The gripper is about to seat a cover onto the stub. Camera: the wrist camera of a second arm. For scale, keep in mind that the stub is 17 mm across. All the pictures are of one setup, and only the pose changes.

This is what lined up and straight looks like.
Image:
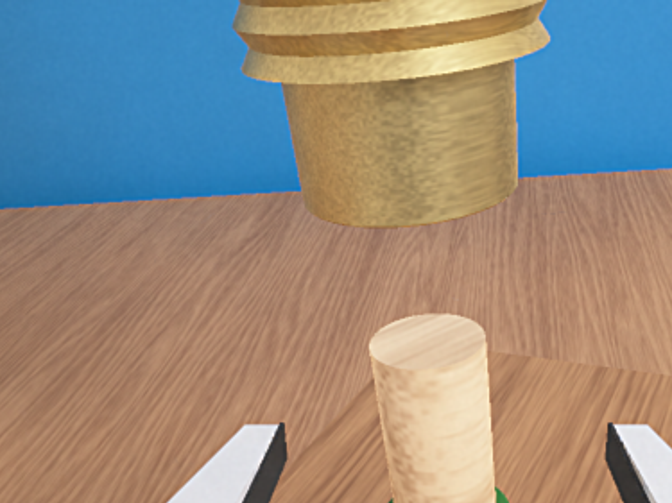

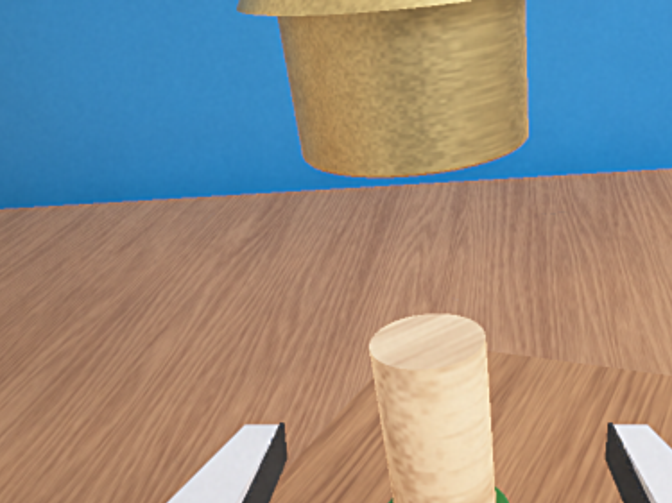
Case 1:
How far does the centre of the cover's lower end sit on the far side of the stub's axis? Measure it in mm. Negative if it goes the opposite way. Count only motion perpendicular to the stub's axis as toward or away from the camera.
-2
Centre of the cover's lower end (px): x=415, y=143

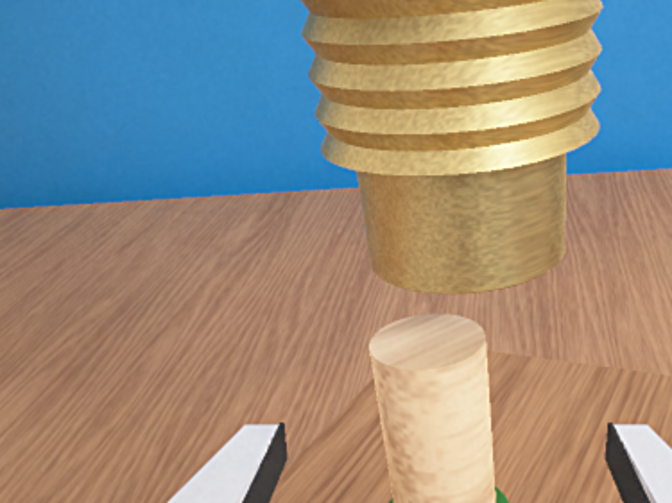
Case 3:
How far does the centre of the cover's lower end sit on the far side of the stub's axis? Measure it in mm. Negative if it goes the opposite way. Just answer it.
+4
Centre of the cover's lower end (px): x=467, y=253

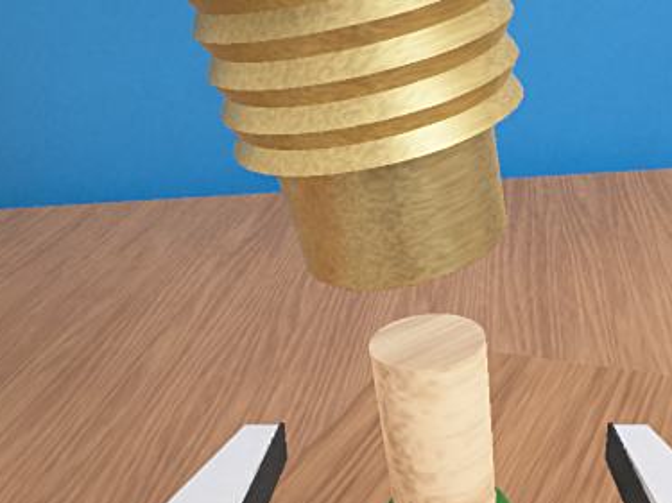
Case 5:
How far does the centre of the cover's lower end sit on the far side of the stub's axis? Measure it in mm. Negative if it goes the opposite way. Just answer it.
+1
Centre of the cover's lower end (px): x=405, y=240

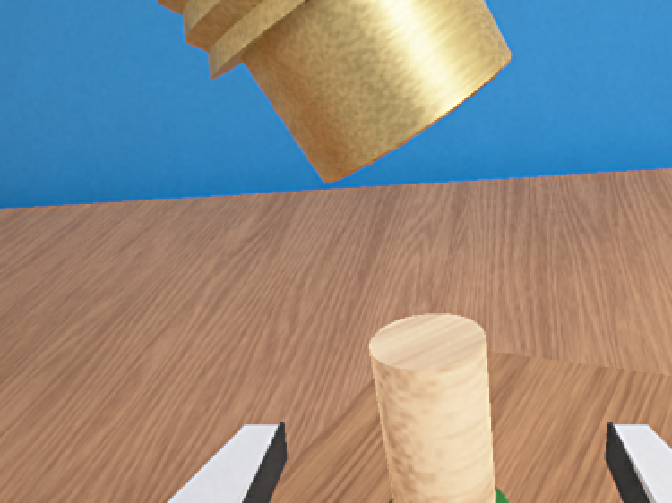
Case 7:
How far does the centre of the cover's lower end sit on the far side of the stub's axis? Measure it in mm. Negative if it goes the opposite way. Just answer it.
+1
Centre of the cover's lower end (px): x=415, y=119
